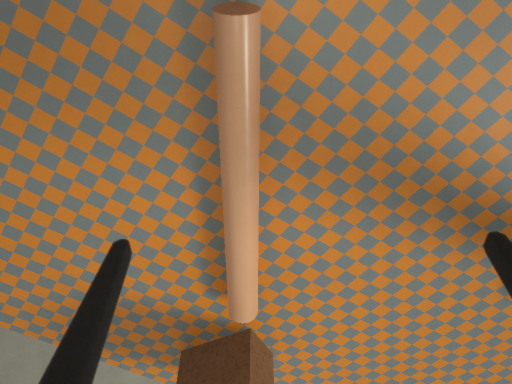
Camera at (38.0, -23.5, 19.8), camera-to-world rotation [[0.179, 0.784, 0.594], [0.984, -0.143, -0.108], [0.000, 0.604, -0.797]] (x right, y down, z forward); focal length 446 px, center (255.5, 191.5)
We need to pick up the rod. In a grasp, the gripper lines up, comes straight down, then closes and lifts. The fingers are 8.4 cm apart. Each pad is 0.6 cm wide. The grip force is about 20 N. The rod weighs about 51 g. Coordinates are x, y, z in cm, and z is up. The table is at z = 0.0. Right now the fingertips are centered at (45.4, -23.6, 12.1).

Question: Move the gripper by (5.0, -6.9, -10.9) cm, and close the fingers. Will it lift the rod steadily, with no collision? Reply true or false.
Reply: false
